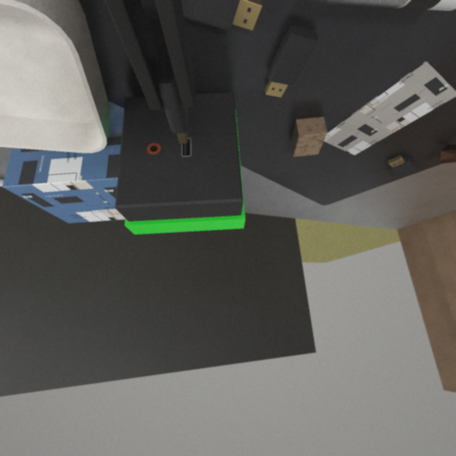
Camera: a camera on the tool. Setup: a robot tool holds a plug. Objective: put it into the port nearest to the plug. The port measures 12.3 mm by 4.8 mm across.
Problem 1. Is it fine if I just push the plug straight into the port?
Yes. It's lined up and straight, so guide it straight in.
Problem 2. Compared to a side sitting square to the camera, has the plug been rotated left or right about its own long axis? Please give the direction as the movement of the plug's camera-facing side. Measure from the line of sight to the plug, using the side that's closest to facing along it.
left
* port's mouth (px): (186,147)
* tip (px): (183,134)
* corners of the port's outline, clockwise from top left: (182,138), (190,138), (190,155), (182,155)
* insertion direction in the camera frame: [0.00, 0.33, 0.94]
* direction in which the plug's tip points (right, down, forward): [0.00, 0.33, 0.94]
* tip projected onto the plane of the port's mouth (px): (186,147)
